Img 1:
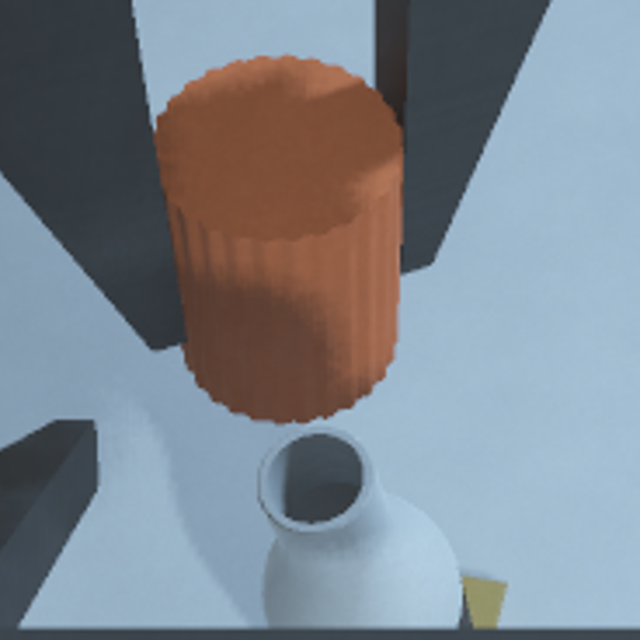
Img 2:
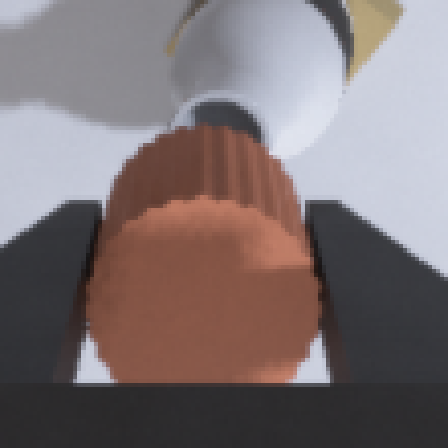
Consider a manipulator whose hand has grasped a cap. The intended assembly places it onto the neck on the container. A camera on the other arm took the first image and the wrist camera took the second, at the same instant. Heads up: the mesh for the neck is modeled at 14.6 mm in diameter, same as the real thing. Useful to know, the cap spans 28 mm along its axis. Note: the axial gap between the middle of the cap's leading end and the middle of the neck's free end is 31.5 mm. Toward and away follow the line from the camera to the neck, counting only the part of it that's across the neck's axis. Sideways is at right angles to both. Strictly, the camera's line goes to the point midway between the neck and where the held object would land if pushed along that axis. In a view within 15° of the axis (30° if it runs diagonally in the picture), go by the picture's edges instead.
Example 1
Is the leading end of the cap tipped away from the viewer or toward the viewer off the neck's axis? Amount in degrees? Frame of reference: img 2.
away, 6 degrees
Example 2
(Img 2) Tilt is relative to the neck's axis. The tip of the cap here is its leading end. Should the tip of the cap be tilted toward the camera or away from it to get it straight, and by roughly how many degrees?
Toward the camera, 6°
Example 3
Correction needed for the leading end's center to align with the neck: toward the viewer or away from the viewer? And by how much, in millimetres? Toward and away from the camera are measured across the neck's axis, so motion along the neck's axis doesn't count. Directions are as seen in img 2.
away, 2 mm
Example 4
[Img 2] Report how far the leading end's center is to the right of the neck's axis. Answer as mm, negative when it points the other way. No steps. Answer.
+3
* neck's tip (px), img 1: (315, 478)
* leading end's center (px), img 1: (290, 334)
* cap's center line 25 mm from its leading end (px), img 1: (278, 167)
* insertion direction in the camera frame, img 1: [0.11, 0.48, 0.87]
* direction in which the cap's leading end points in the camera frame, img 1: [-0.03, 0.57, 0.82]
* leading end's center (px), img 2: (203, 218)
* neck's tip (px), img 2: (219, 141)
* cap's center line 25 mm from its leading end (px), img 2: (203, 298)
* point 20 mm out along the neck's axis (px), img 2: (193, 187)
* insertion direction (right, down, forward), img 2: [0.16, -0.30, 0.94]
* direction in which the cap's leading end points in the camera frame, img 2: [-0.01, -0.27, 0.96]
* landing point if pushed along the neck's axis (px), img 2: (242, 141)
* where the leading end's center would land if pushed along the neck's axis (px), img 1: (339, 466)
